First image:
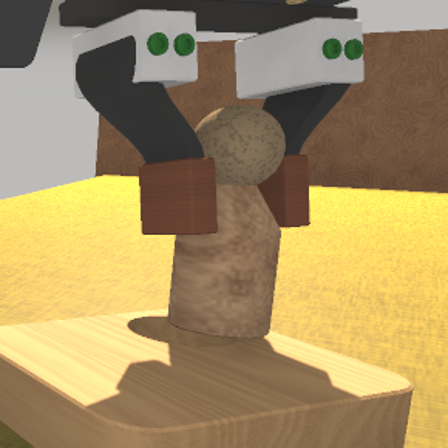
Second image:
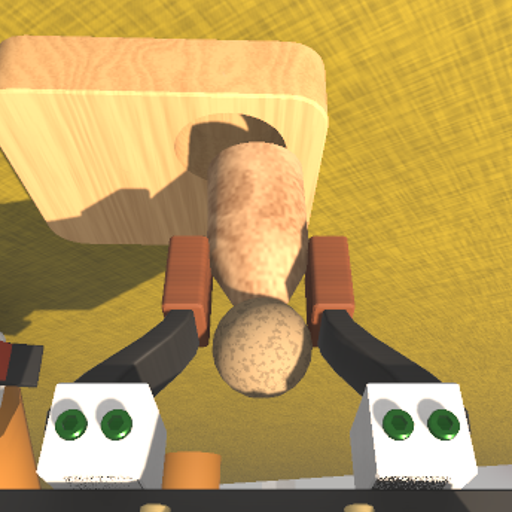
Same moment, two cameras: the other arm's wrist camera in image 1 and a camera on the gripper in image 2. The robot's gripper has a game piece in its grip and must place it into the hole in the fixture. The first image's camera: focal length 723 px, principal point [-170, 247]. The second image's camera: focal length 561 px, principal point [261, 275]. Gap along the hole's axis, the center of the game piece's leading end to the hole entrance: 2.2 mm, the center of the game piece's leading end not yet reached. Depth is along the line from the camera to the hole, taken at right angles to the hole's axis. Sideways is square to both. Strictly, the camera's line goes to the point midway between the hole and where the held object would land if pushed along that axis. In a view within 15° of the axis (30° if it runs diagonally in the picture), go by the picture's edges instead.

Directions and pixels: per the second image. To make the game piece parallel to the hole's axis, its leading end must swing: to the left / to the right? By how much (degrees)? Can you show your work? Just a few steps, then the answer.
Leading end at [254, 172]
50 mm back along its center line: [262, 349]
If it were straight, that would be at [253, 351]
The difference has a component of 8.5 px to the right
At about 4.4 px/mm, that's 8.5 / 4.4 = 1.9 mm
Its back end leans asin(1.9 / 50) = 2° that way, so its leading end points to the left
So: 2° right
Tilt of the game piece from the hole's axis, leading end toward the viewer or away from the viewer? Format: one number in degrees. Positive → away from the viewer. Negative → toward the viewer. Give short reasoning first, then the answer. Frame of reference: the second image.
If it were straight, the game piece would be seen about 54° from end-on
It's seen about 52° from end-on
Its back end leans 54 - 52 = 2° toward the viewer, so its leading end points away from the viewer
So: 2
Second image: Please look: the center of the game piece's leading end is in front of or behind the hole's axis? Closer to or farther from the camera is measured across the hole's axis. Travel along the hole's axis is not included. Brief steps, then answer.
The second image: leading end at [254, 172], hole at [230, 151]
The first image: leading end at [216, 326], hole at [181, 330]
Let g be the gap along the axis, d the offset away from the second image's camera, and s the offset to the right in the second image
s ≈ 6.5 mm
In the second image it looks 5.1 mm out along the axis: 0.79 g + 0.62 d - 0.02 s = 5.1
In the first image it looks 2.2 mm out along the axis: 0.96 g - 0.2 d + 0.19 s = 2.2
Solving: g = 2.2 mm, d = 5.7 mm
So: Behind
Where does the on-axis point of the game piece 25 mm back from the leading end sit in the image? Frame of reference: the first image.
[226, 237]
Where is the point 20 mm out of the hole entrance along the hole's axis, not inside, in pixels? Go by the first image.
[188, 261]
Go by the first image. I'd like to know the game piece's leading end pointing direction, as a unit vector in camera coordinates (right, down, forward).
[-0.02, 0.99, 0.15]
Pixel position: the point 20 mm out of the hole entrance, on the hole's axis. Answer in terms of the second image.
[228, 217]
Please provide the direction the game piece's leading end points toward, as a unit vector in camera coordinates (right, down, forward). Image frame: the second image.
[-0.04, -0.89, 0.46]
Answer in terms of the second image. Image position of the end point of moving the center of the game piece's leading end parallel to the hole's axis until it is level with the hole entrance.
[255, 165]
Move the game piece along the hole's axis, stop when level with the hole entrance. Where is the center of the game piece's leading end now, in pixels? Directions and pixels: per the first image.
[216, 334]
